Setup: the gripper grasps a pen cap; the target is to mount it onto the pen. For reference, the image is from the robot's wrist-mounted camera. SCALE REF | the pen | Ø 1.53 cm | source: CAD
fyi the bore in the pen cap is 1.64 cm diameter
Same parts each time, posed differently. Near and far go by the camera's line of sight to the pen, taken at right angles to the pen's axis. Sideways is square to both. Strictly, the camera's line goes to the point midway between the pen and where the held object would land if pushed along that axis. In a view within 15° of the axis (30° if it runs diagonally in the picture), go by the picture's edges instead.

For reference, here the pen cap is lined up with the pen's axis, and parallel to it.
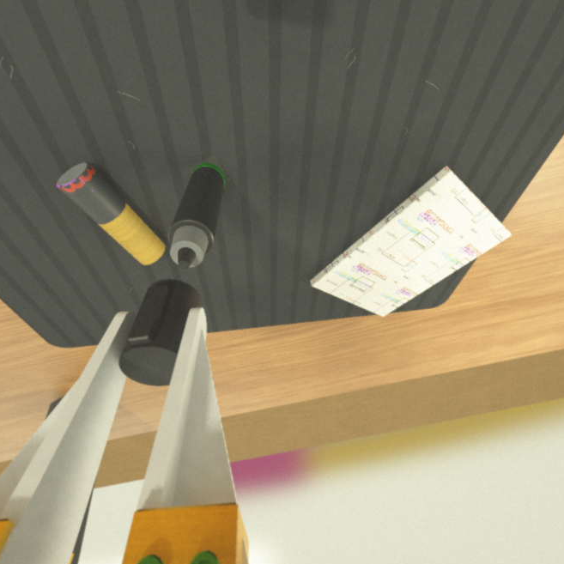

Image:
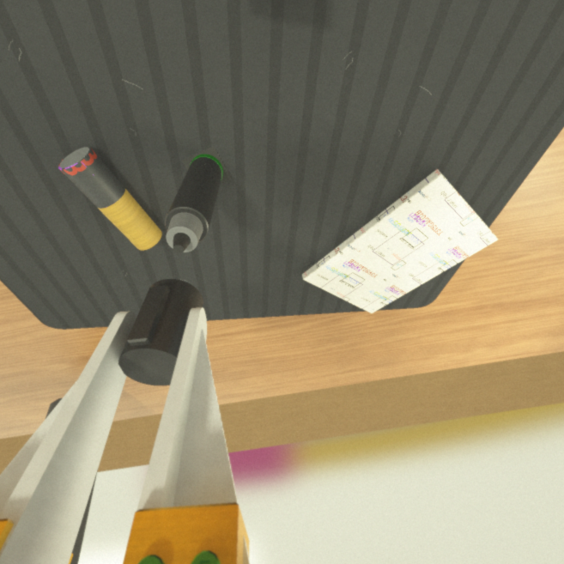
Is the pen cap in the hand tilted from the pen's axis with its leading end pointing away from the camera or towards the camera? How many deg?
1.3° towards

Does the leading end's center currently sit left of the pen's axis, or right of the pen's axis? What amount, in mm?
4.9 mm right

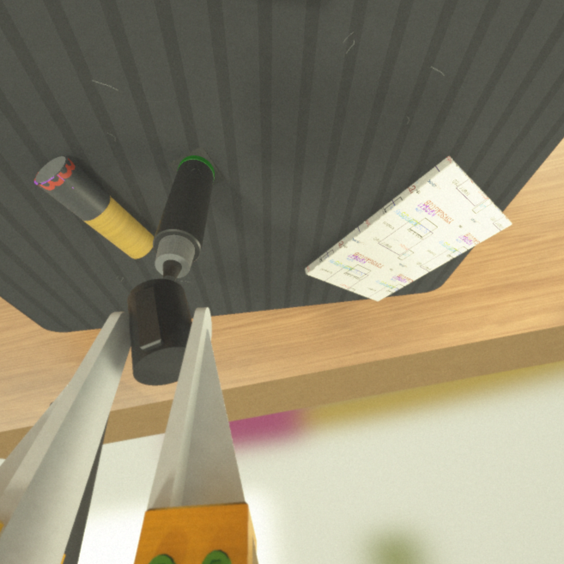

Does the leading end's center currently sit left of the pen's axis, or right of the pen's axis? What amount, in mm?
2.3 mm left

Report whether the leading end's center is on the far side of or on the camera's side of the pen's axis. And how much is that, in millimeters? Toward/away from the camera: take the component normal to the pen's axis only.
3.6 mm to the camera's side

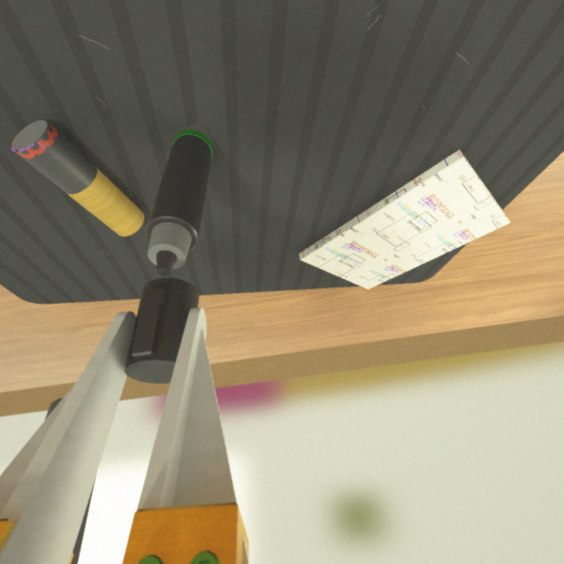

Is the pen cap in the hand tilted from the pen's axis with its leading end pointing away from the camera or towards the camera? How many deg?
1.7° towards

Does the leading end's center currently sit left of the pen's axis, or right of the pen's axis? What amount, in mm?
4.4 mm right

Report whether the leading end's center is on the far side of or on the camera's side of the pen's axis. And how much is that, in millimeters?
0.5 mm to the far side

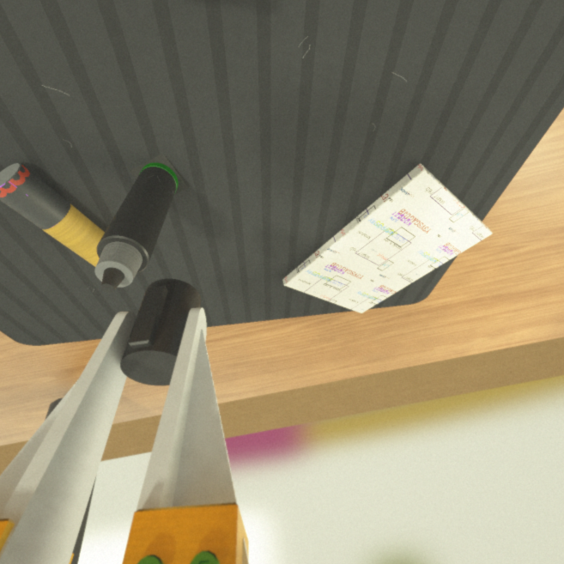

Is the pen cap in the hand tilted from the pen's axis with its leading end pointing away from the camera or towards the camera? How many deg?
0.0°

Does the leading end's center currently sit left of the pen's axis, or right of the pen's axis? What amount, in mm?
22.0 mm right

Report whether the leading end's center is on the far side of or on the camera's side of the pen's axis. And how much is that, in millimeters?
13.1 mm to the camera's side

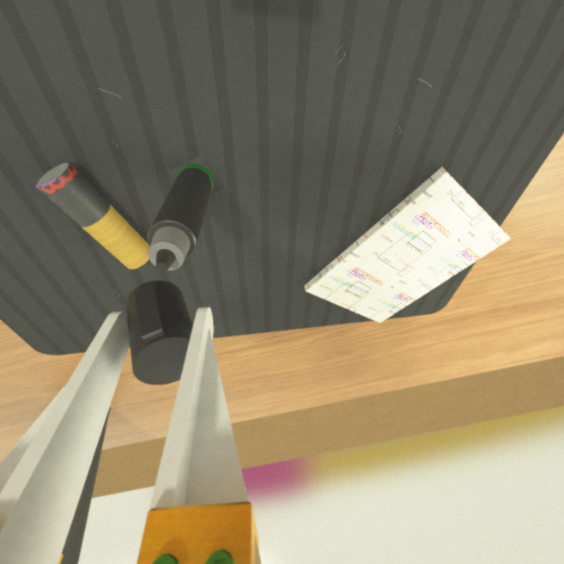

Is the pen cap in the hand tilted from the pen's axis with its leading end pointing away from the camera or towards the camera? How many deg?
11.3° away

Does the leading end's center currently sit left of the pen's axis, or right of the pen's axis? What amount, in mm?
2.3 mm right

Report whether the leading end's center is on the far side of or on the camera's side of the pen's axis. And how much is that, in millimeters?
3.8 mm to the far side

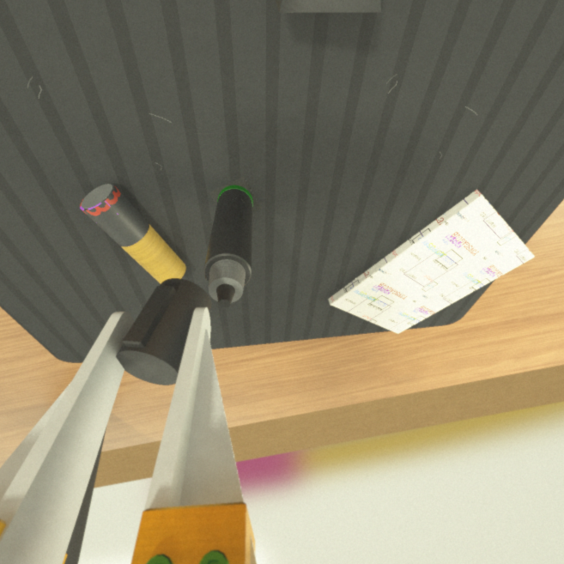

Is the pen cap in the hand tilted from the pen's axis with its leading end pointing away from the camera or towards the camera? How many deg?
9.1° towards

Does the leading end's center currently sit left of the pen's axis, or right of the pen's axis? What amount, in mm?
14.2 mm left

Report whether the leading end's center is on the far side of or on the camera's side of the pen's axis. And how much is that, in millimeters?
5.0 mm to the camera's side

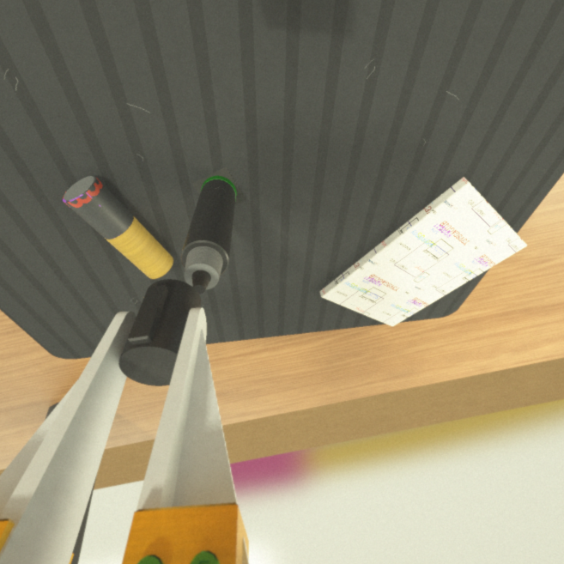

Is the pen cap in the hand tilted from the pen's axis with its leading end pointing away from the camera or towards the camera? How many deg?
0.0°

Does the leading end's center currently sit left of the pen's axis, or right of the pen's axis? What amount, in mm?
7.9 mm left

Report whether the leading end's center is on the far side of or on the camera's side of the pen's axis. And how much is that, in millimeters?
0.6 mm to the camera's side
